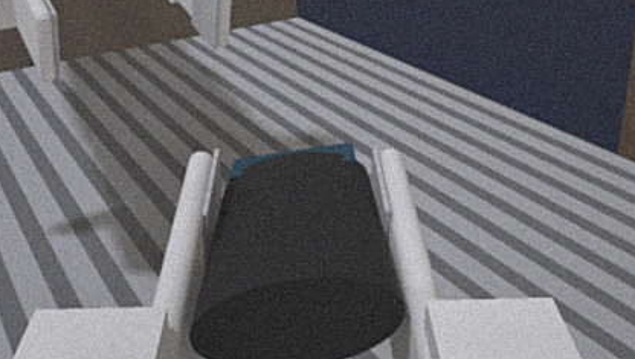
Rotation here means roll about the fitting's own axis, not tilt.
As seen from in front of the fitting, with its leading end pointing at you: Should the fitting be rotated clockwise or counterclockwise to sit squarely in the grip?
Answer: counterclockwise
